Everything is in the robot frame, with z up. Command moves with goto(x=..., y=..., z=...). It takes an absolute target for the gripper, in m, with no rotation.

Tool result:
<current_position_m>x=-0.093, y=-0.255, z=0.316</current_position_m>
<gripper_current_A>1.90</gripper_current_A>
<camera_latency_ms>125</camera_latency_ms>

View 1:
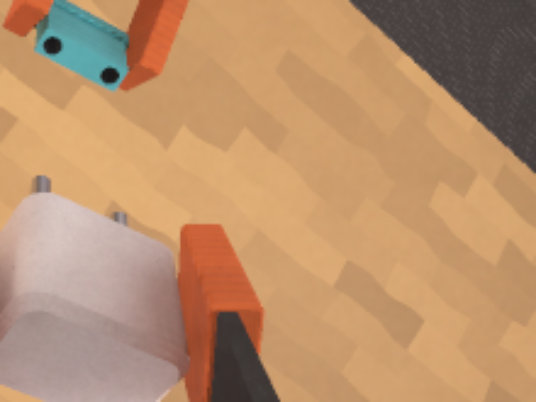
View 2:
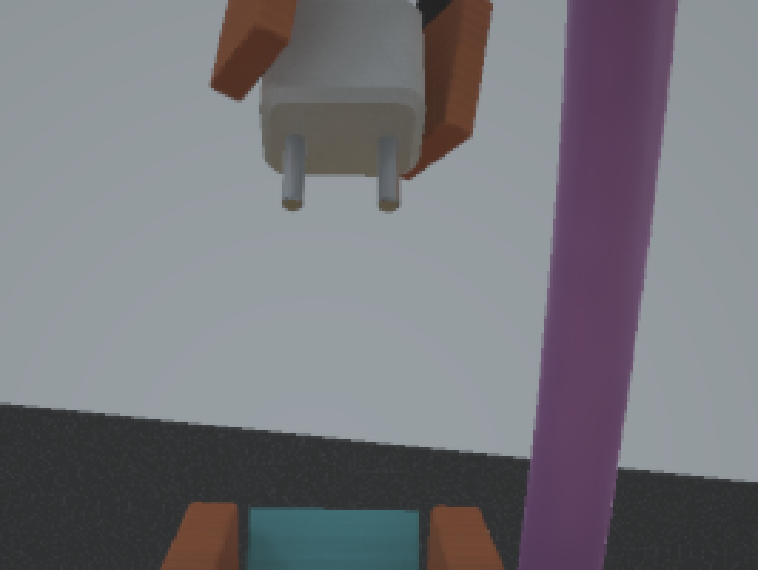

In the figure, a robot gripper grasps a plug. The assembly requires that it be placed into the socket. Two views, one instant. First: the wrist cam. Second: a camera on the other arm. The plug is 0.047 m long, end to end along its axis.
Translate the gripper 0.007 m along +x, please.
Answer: goto(x=-0.086, y=-0.255, z=0.316)
